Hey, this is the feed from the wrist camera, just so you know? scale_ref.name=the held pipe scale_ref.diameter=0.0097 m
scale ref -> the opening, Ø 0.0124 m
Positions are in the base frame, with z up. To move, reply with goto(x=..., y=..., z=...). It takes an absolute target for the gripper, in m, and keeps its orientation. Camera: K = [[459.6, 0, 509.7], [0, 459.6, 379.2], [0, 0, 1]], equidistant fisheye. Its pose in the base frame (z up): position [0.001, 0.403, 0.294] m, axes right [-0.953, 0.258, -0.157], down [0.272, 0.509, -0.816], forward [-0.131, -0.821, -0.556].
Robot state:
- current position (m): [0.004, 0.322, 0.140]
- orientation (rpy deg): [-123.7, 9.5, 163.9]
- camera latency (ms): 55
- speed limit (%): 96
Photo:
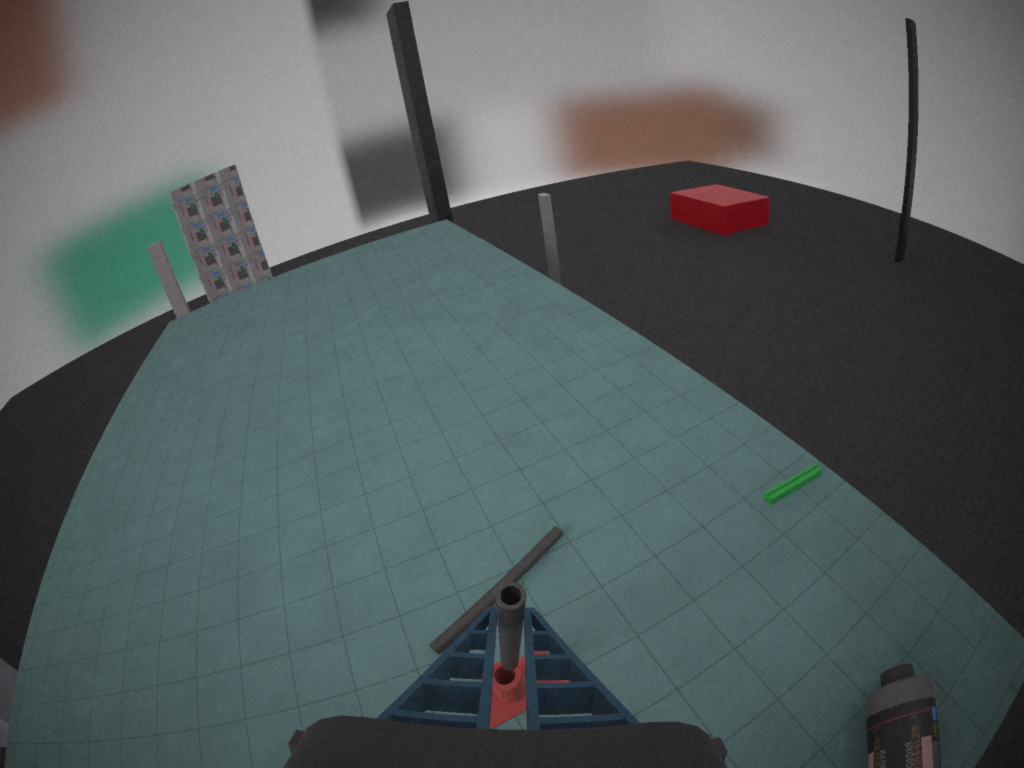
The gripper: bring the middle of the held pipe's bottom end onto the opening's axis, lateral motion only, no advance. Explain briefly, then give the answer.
Now at [0.004, 0.322, 0.140]
Move by [0.005, 0.004, 0.000]
x: 0.004 + 0.005 = 0.009
y: 0.322 + 0.004 = 0.326
z: 0.140 + 0.000 = 0.140
Final answer: goto(x=0.009, y=0.326, z=0.140)
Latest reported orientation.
[-123.7, 9.5, 163.9]
